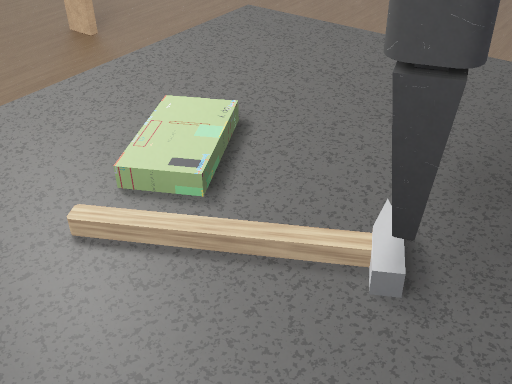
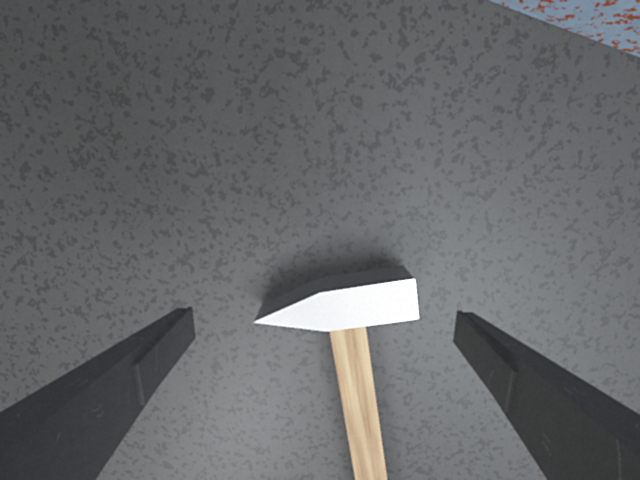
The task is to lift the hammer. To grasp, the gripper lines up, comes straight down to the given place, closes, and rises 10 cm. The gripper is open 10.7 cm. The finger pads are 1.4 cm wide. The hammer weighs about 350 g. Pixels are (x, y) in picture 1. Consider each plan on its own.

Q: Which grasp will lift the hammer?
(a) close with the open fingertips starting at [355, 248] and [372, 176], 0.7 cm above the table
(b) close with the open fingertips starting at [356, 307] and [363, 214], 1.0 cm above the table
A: (b)

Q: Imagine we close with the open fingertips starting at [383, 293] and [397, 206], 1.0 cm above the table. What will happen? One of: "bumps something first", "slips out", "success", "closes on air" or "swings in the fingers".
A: slips out

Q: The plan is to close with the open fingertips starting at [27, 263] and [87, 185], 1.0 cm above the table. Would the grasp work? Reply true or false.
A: false

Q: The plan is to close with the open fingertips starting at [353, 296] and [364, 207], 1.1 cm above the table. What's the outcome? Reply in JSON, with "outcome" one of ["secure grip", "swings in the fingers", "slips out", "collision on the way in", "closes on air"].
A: {"outcome": "secure grip"}

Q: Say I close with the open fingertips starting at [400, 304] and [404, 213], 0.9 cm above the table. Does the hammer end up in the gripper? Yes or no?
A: No

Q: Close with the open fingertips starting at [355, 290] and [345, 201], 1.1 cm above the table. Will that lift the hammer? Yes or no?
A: Yes
